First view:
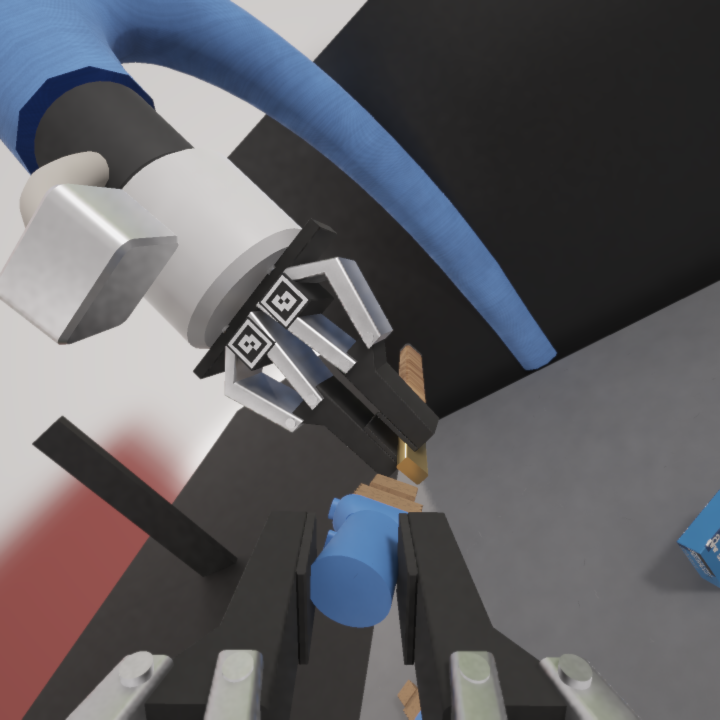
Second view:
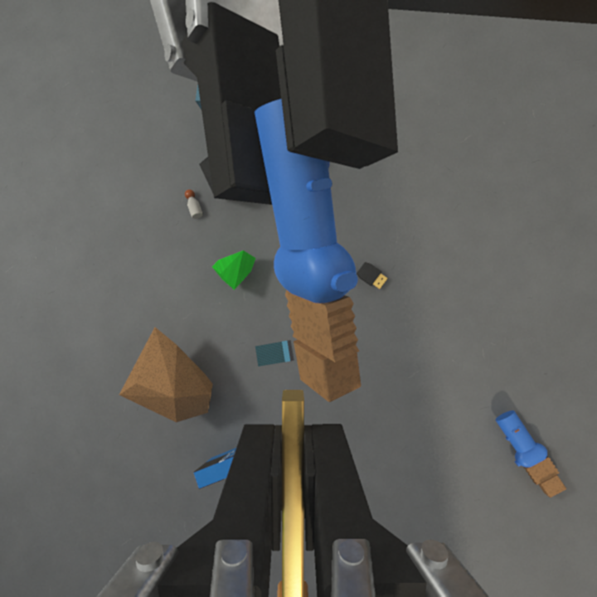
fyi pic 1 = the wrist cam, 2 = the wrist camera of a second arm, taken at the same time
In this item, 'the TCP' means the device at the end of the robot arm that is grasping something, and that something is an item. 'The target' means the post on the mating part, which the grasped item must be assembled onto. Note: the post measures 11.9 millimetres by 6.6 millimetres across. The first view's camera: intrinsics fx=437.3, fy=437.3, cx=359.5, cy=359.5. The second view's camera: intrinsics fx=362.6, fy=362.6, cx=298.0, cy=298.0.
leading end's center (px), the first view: [393, 494]
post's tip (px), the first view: [412, 471]
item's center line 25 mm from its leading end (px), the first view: [383, 514]
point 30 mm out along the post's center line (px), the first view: [413, 519]
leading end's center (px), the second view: [329, 383]
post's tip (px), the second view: [293, 395]
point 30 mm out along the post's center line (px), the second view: [293, 297]
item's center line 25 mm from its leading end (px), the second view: [317, 307]
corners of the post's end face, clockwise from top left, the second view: [282, 389], [303, 389], [304, 401], [281, 401]
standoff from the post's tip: 3.7 mm
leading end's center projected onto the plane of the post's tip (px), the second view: [329, 395]
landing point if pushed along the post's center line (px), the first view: [393, 489]

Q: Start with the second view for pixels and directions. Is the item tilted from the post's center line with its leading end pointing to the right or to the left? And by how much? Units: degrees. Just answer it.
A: right, 9°

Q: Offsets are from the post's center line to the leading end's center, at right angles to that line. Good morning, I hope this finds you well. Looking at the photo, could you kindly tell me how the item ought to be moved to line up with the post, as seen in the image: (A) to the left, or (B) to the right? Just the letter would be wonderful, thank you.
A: A

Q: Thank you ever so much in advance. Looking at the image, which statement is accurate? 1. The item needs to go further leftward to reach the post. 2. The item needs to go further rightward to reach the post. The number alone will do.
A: 1

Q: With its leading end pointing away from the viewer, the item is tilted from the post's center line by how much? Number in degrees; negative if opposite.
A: 17

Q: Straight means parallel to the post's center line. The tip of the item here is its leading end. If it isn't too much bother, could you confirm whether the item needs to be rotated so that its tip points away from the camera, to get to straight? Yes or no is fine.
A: No

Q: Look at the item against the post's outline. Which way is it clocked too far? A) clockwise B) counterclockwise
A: B

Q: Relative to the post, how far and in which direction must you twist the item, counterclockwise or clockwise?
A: Twist it 27° clockwise.

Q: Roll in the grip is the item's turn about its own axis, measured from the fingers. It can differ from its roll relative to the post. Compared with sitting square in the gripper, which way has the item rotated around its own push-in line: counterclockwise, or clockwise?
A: It has rotated clockwise, by 16 degrees.

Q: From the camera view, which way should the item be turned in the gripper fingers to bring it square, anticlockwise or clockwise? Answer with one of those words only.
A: anticlockwise

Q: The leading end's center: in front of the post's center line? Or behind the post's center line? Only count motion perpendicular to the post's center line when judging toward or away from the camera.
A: behind

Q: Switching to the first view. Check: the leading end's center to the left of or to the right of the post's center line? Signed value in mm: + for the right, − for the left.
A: -7.3

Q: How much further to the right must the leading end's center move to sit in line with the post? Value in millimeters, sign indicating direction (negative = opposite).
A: 7.3
